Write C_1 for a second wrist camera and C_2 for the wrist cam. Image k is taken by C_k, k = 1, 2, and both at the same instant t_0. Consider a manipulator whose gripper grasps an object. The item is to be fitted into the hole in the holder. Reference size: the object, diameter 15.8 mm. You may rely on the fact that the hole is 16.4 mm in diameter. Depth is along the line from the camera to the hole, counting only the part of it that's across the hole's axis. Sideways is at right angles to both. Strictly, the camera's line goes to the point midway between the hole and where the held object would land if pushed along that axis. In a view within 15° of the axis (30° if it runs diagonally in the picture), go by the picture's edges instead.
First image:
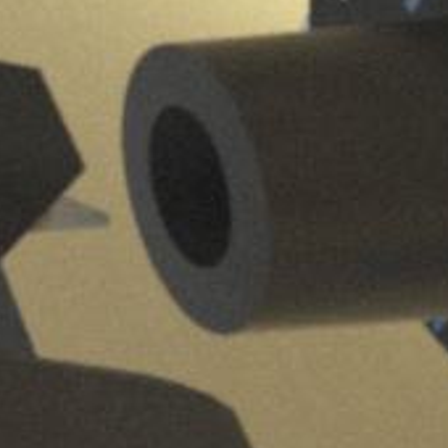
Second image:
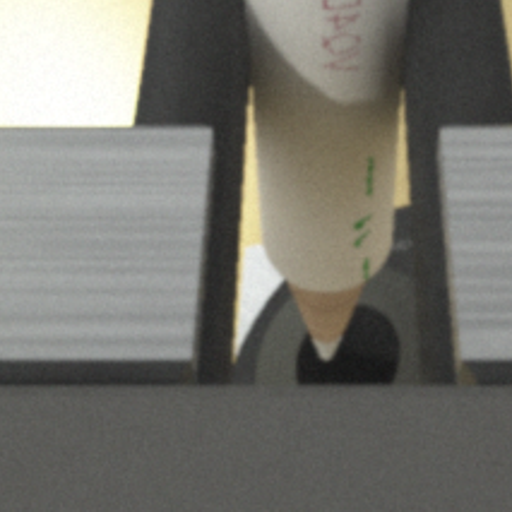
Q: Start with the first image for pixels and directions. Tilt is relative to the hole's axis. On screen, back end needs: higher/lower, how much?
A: Lower, 13°
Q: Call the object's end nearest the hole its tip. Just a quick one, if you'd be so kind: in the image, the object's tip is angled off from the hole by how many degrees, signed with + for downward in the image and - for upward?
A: +13°
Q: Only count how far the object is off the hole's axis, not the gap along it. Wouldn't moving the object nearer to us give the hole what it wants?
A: No
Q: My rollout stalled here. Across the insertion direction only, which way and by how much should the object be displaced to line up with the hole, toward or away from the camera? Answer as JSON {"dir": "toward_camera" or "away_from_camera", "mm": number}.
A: {"dir": "away_from_camera", "mm": 3}
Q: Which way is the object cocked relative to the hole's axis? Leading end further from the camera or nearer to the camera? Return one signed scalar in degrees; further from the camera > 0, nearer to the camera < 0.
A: 18
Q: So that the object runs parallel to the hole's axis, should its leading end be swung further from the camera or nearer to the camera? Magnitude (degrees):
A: 18° nearer
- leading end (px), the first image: (104,220)
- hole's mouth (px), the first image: (187,185)
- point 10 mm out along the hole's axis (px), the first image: (86,194)
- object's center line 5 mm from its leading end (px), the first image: (60,212)
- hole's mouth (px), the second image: (347,358)
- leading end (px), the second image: (326,353)
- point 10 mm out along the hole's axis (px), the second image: (321,327)
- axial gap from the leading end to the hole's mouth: 1.0 cm
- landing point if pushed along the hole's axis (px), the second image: (351,383)
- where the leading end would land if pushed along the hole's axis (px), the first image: (205,212)
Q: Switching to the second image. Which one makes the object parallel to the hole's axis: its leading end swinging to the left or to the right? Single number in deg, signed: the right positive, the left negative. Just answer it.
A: 17
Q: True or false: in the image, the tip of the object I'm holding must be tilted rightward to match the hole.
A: True
